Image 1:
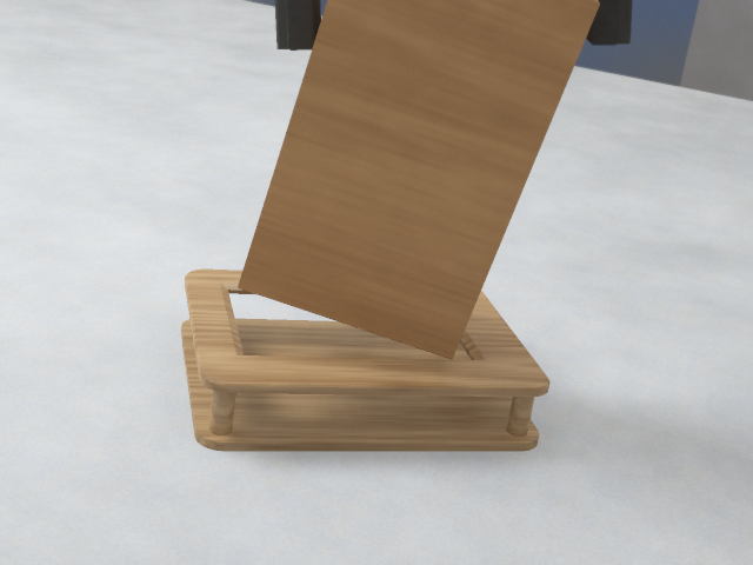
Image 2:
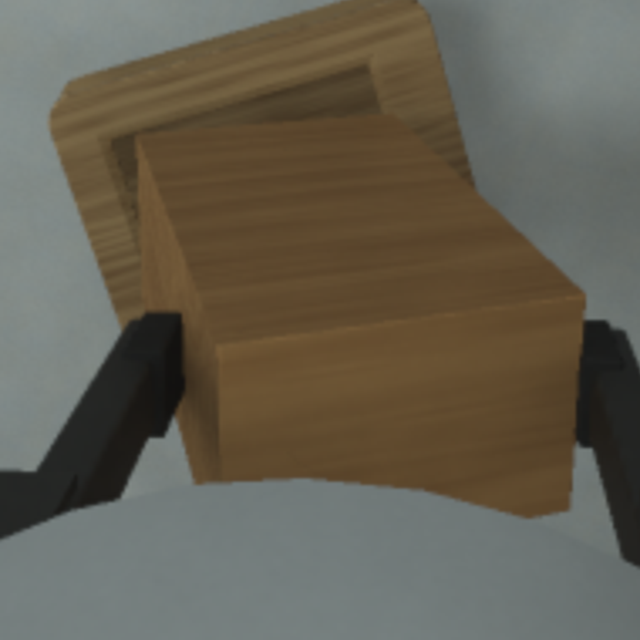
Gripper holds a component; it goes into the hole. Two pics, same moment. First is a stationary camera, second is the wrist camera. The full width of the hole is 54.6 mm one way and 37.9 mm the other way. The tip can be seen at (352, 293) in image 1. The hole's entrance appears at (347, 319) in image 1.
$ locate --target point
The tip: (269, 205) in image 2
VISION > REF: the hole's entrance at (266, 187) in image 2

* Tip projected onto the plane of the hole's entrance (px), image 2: (268, 192)
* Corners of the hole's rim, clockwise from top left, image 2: (109, 141), (368, 65), (416, 231), (167, 307)
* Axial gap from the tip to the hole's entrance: 7.7 mm
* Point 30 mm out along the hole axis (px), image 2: (270, 240)
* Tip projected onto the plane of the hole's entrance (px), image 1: (348, 321)

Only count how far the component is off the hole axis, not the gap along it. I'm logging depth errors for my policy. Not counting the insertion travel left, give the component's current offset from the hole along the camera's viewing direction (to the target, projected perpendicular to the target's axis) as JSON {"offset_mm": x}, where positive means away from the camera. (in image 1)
{"offset_mm": -1.2}

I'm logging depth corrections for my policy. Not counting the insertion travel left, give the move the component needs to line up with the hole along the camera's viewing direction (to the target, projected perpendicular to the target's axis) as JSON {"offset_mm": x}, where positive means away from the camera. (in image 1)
{"offset_mm": 1.2}
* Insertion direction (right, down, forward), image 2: [-0.13, -0.22, 0.97]
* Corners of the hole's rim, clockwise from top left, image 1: (228, 285), (433, 293), (475, 356), (244, 351)
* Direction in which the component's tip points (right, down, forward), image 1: [-0.32, 0.86, 0.40]

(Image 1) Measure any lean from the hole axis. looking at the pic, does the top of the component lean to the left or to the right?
right
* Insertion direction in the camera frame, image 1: [-0.13, 0.92, 0.36]
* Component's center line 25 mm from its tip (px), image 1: (385, 201)

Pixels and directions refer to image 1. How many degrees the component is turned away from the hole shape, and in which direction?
16° clockwise

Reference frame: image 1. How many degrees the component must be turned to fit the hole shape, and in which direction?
16° counterclockwise
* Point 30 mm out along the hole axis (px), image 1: (362, 203)

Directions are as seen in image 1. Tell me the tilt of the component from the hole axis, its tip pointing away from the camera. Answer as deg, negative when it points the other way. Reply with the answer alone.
+3

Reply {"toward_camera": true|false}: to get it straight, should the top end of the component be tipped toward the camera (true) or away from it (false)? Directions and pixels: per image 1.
{"toward_camera": false}
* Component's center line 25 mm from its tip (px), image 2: (300, 255)
